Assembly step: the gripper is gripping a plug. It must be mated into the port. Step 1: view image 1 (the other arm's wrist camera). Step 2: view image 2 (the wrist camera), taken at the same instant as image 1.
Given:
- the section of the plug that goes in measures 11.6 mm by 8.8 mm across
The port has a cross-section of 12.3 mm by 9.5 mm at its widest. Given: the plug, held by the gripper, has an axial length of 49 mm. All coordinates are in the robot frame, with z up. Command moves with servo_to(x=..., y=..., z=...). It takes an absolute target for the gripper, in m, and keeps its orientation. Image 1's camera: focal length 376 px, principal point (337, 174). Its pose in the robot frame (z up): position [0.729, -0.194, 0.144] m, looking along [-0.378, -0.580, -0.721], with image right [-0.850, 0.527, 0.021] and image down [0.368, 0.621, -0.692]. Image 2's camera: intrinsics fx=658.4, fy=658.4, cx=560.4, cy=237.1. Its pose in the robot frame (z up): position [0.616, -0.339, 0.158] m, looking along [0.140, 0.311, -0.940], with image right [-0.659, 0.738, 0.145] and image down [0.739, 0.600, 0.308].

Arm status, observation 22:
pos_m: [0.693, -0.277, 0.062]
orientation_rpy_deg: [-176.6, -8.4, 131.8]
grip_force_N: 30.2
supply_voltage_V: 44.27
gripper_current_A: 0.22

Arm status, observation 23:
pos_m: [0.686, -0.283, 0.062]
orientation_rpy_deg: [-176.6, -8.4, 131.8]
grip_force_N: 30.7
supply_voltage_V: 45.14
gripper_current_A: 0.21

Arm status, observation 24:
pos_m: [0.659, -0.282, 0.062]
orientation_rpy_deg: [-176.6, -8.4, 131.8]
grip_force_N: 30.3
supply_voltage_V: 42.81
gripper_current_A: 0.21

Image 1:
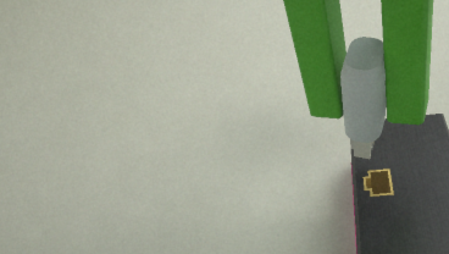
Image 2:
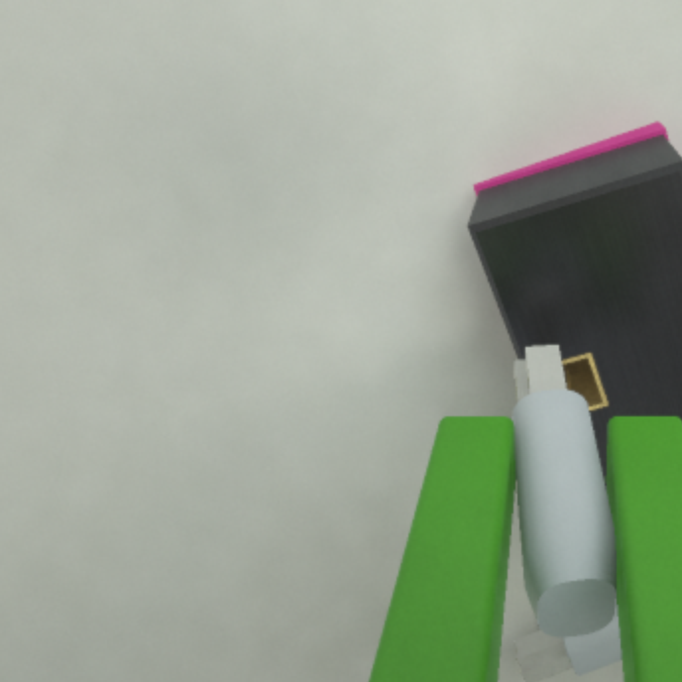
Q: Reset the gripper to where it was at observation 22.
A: servo_to(x=0.693, y=-0.277, z=0.062)
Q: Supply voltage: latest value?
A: 42.81 V
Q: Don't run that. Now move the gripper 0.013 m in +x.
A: servo_to(x=0.672, y=-0.282, z=0.062)
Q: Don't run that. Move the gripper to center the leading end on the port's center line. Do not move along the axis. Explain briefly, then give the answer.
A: Now at [0.659, -0.282, 0.062]
Move by [0.002, 0.013, 0.001]
x: 0.659 + 0.002 = 0.661
y: -0.282 + 0.013 = -0.269
z: 0.062 + 0.001 = 0.063
=> servo_to(x=0.661, y=-0.269, z=0.063)
